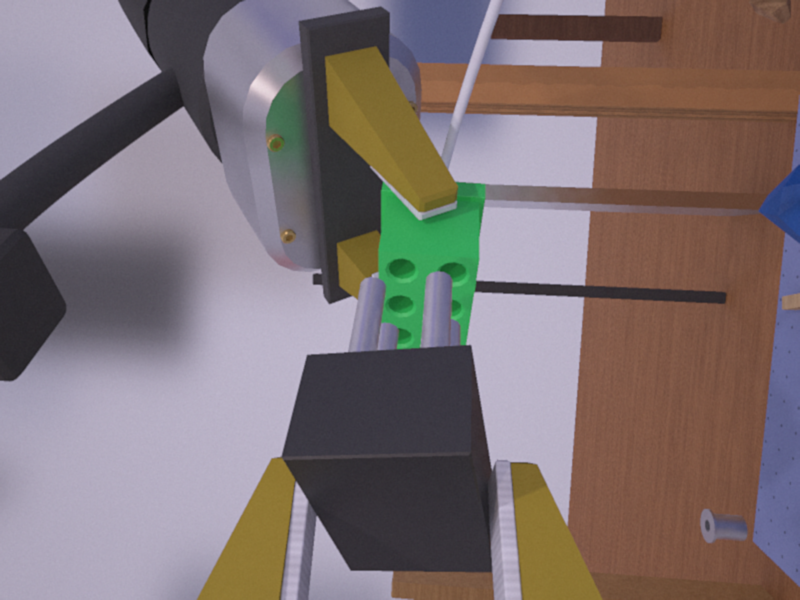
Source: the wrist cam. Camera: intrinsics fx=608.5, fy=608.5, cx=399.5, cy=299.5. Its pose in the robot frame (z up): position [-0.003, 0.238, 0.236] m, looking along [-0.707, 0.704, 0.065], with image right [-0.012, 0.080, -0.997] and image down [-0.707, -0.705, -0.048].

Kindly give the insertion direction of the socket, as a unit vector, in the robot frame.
[0.00, 1.00, 0.00]
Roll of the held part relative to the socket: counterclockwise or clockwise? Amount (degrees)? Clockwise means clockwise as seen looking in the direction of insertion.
counterclockwise, 12.3 degrees
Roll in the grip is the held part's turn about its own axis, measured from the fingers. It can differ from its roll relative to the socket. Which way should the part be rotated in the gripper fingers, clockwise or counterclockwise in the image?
Clockwise
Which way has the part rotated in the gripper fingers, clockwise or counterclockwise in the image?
Counterclockwise
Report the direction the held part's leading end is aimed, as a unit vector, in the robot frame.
[0.00, 1.00, -0.01]
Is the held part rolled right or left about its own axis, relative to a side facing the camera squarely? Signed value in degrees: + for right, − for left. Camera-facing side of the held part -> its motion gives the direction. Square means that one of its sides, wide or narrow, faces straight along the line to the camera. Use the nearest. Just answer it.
-13.1
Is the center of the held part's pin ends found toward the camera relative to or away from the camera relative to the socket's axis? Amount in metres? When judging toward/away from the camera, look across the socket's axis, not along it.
toward, 0.0216 m
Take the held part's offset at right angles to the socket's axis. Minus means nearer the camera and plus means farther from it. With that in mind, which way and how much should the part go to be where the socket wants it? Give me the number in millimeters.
+21.6 mm
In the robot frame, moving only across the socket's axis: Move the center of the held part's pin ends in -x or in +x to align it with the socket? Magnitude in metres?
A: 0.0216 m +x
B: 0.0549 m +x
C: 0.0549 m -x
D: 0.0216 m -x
D
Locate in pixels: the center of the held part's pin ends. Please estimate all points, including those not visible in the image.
[417, 329]
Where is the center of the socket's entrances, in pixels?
[424, 308]
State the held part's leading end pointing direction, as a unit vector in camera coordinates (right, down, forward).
[0.09, -0.71, 0.70]
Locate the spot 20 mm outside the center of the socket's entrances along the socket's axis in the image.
[419, 371]
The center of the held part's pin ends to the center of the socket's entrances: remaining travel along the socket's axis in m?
0.0267 m
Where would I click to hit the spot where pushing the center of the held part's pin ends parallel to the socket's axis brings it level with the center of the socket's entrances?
[424, 240]
